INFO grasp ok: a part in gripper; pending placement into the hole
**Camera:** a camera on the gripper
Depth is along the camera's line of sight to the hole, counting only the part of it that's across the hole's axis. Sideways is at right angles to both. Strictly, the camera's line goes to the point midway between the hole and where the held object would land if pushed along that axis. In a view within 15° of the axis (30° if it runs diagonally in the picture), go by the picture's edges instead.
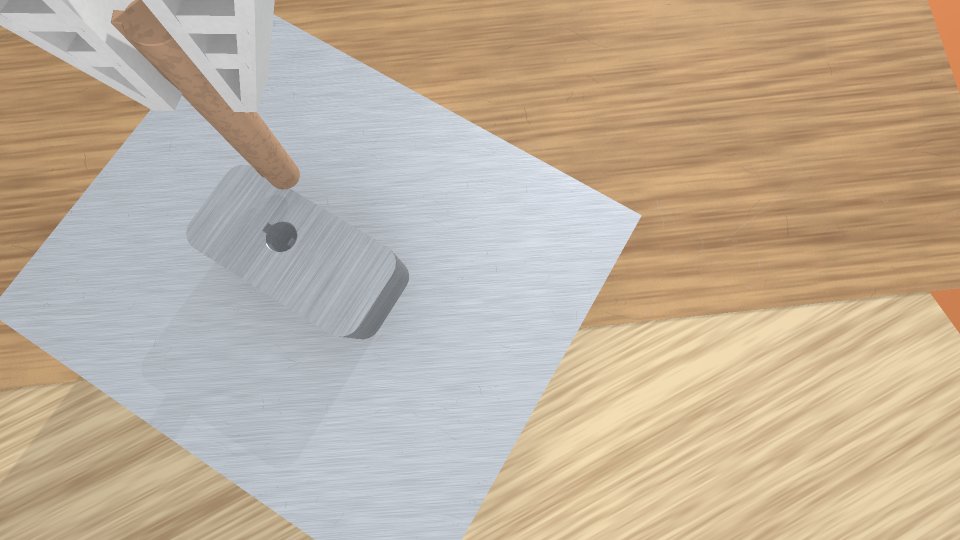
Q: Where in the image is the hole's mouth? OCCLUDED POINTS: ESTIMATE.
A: (280, 236)
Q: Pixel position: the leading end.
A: (284, 175)
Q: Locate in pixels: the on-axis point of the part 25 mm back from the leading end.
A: (249, 134)
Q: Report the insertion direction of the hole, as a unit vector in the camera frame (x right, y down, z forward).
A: [0.01, 0.19, 0.98]
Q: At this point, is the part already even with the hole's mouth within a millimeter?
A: No
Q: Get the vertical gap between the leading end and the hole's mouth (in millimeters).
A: 4.9
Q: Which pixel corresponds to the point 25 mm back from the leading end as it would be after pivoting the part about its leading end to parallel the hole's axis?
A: (236, 132)
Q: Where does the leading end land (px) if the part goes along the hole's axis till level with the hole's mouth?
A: (291, 181)
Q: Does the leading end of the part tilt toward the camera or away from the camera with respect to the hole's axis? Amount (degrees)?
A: 6 degrees away
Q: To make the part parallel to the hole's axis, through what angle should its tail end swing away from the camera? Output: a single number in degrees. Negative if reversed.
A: 6
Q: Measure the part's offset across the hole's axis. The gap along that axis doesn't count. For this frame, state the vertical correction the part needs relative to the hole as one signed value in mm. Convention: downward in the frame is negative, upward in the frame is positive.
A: -15.0 mm
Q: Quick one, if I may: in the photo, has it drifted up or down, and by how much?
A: Up, 15.0 mm
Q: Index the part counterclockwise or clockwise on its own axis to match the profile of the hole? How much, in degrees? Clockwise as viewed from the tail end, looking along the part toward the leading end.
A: 29 degrees clockwise
